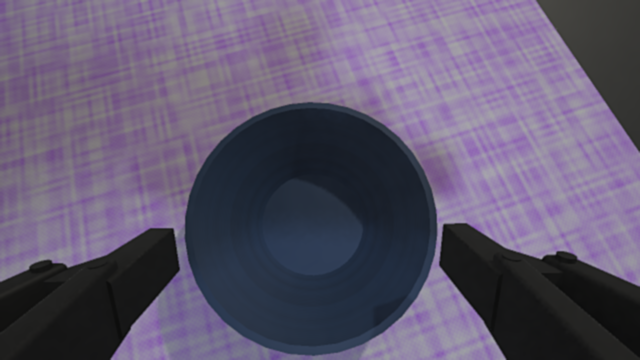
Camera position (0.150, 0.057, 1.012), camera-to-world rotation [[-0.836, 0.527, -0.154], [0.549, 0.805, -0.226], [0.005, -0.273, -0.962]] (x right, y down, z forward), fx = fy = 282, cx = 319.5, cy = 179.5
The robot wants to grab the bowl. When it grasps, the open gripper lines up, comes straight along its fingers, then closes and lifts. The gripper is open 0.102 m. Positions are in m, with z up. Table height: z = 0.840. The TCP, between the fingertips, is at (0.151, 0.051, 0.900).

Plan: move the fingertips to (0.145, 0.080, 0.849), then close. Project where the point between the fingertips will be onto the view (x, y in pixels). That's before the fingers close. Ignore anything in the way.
(350, 291)

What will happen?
A finger hits the bowl on the way in.

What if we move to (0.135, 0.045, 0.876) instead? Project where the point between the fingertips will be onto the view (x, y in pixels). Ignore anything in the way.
(332, 221)

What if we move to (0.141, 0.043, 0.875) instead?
(319, 223)
